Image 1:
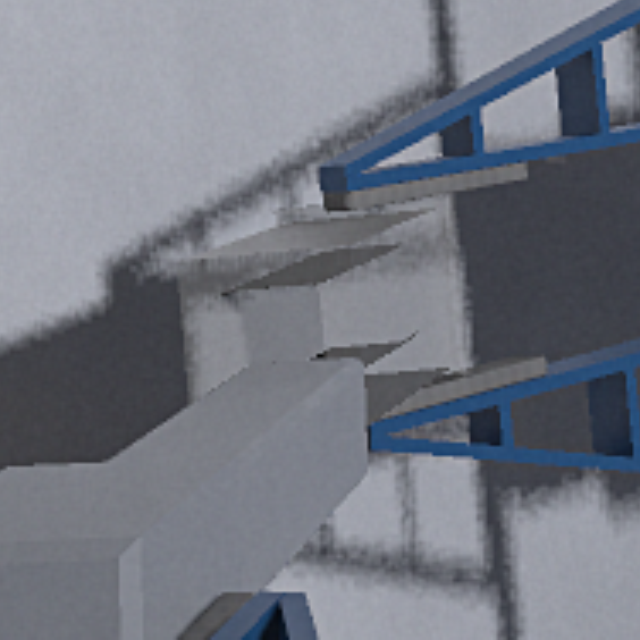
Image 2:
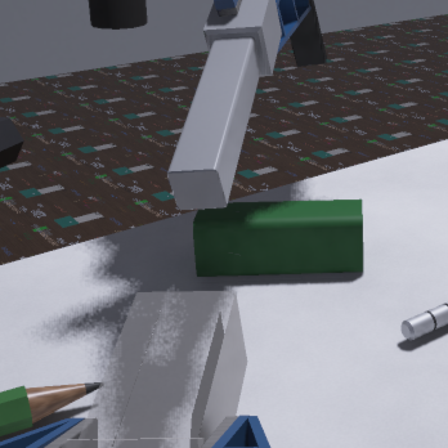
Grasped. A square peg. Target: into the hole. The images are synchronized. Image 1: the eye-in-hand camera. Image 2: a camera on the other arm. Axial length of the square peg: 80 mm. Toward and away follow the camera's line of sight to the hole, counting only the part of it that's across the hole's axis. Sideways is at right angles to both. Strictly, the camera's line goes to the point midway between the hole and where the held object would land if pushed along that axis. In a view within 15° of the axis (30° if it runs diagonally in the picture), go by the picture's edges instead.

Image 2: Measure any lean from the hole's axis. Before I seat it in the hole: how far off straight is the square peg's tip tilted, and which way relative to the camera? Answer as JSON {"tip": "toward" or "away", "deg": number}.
{"tip": "away", "deg": 6}
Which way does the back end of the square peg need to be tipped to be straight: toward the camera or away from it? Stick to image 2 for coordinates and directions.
The back end needs to be tipped away from the camera.
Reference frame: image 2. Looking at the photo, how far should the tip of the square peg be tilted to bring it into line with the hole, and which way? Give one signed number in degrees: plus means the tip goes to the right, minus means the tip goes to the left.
-2°
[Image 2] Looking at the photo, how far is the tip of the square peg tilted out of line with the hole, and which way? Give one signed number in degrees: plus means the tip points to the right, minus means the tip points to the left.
2°
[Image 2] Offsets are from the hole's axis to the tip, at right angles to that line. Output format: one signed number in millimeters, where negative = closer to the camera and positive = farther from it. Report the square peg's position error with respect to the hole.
-10.8
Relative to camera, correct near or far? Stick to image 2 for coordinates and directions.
Far
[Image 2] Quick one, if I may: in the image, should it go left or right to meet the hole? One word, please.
right
